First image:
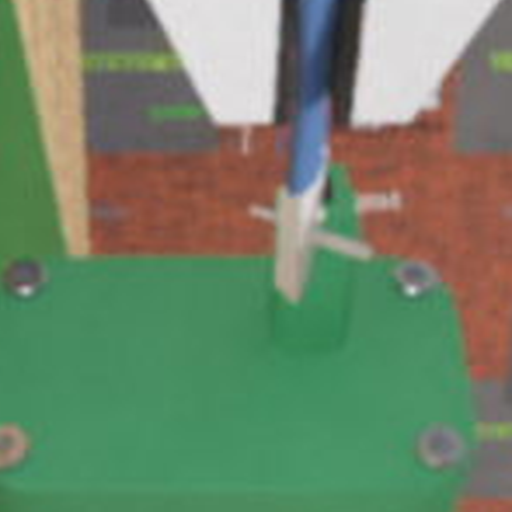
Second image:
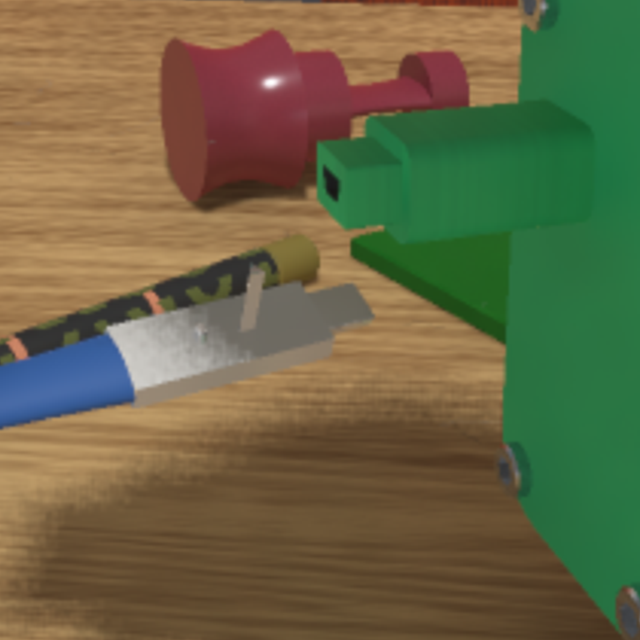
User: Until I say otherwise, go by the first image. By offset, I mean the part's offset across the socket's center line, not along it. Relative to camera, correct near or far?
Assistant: Far
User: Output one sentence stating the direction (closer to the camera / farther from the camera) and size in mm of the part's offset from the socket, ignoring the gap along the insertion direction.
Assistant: The part is 18.2 mm closer to the camera.
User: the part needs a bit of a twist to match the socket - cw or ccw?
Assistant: ccw
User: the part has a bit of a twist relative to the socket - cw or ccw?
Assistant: cw
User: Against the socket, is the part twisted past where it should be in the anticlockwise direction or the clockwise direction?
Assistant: clockwise
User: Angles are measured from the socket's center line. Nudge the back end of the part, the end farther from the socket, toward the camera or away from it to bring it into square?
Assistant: Away from it
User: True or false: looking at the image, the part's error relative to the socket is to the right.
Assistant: False
